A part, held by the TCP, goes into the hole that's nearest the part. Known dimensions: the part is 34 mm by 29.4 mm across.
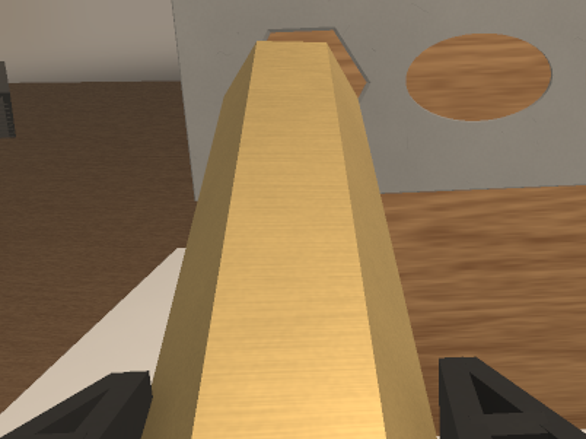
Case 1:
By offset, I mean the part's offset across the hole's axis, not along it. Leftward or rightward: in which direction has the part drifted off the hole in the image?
Leftward

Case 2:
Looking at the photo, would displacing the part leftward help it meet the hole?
No

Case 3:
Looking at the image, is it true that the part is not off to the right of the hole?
Yes

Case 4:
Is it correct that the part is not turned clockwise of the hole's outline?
No

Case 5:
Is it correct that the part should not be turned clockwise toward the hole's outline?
Yes

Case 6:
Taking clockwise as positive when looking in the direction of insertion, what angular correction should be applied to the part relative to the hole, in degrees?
-5°

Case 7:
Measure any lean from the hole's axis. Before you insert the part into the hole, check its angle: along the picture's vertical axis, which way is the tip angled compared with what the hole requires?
Up

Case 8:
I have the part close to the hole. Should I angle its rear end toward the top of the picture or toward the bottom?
Top

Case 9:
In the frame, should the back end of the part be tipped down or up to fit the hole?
up

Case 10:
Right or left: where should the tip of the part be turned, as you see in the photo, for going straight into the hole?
right

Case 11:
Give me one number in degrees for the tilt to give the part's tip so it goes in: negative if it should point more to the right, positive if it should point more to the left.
-5°
